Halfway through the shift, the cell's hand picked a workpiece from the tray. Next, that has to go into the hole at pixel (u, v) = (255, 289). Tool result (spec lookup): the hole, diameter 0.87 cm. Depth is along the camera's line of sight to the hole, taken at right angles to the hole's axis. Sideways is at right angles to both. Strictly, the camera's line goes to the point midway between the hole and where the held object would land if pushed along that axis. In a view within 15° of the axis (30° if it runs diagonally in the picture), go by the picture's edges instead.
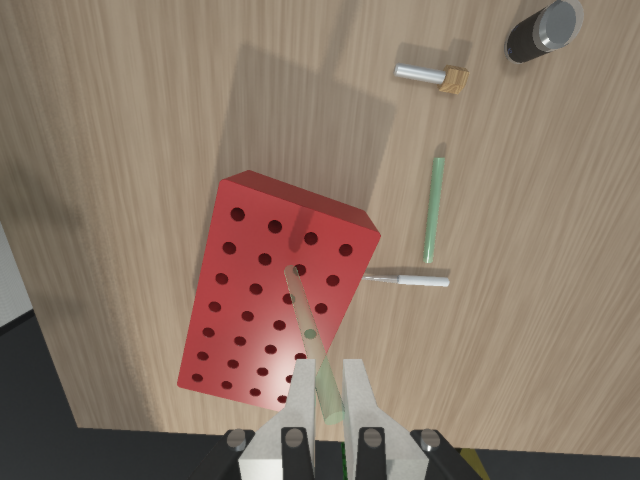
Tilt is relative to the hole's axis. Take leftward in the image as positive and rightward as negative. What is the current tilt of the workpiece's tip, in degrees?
19°
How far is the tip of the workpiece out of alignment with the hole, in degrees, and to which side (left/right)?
19 degrees, left
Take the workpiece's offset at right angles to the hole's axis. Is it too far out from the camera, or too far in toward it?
Too far in toward the camera, 27 mm.
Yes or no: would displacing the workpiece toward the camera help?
No
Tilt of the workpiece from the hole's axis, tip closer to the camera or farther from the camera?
Closer
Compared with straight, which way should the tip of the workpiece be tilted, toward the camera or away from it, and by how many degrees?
Away from the camera, 4°
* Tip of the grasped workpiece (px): (290, 269)
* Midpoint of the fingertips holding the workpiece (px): (328, 382)
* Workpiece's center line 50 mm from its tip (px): (309, 333)
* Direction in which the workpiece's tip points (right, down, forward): [-0.28, -0.50, 0.82]
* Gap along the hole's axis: 9 mm
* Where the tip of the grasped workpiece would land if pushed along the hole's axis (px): (291, 263)
